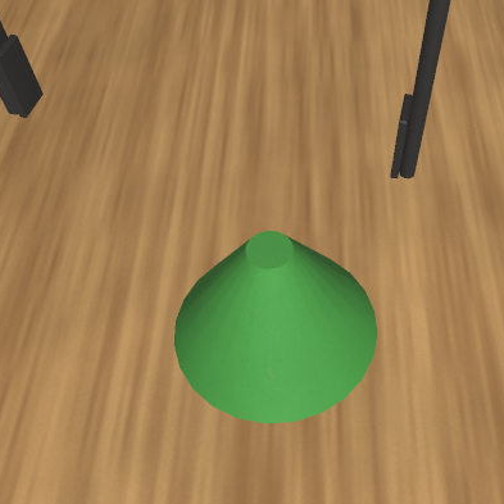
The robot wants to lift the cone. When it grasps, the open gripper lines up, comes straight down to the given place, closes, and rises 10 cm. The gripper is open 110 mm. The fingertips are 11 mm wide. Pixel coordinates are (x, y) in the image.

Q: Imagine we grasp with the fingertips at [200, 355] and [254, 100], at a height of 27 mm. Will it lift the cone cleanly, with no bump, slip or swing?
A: No.
